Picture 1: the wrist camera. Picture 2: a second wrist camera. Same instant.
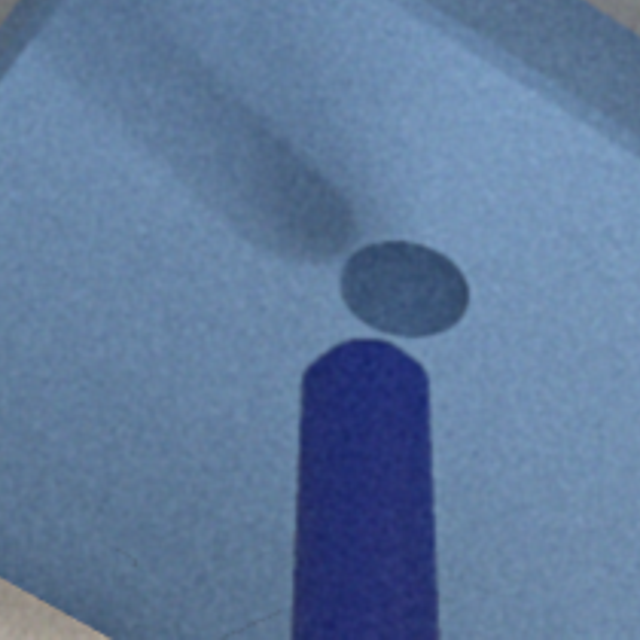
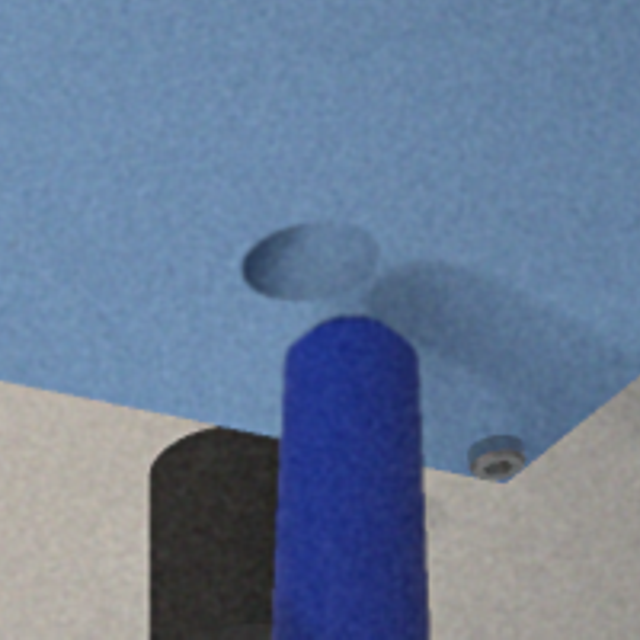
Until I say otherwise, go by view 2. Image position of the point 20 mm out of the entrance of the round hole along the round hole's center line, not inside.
(342, 590)
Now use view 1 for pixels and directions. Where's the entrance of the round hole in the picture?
(404, 290)
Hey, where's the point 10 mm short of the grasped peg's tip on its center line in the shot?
(365, 517)
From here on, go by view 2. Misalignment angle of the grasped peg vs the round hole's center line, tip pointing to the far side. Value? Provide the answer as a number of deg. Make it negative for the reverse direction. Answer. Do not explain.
5
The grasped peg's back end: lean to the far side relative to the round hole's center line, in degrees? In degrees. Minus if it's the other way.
-5
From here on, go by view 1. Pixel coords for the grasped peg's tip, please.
(365, 365)
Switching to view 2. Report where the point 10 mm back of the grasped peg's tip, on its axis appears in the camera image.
(351, 503)
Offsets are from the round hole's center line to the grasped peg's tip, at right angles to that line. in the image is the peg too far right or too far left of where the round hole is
too far right
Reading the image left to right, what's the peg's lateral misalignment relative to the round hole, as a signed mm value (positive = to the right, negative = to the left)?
+2.3 mm
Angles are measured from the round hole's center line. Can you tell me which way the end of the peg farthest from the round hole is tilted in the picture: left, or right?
Left
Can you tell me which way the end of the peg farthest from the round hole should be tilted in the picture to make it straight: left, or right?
Right
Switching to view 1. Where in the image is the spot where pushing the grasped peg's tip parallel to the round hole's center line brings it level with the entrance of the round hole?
(374, 290)
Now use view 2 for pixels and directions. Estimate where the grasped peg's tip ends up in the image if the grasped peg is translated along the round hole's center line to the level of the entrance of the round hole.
(341, 255)
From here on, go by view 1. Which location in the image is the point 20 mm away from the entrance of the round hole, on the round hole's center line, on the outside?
(374, 571)
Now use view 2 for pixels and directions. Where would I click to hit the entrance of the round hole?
(310, 262)
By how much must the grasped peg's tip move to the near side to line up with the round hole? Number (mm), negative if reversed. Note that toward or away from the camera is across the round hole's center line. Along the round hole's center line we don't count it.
-0.3
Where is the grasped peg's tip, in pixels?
(351, 344)
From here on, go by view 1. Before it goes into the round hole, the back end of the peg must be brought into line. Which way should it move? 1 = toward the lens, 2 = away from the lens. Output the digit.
1
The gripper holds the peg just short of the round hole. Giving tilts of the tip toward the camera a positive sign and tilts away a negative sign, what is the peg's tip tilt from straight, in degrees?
+5°
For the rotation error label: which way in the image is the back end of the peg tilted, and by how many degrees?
Right, 7°
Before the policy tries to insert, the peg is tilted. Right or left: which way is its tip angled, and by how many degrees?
Left, 7 degrees
